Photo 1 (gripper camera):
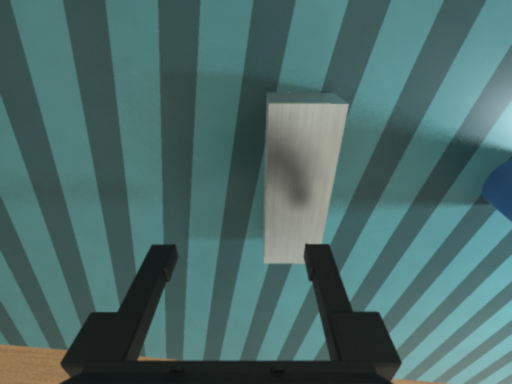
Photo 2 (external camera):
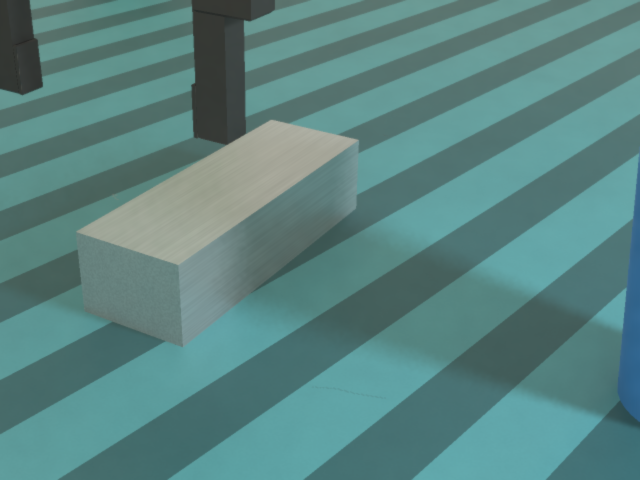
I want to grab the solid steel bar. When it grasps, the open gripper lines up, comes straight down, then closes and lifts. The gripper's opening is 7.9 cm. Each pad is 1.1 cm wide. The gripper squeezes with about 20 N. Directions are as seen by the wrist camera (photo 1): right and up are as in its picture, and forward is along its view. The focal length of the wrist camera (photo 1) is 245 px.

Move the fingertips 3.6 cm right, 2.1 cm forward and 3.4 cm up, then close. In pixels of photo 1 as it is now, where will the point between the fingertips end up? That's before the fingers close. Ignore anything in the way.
(292, 195)

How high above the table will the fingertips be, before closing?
2.3 cm

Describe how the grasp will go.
It's held firmly, and lifts cleanly.
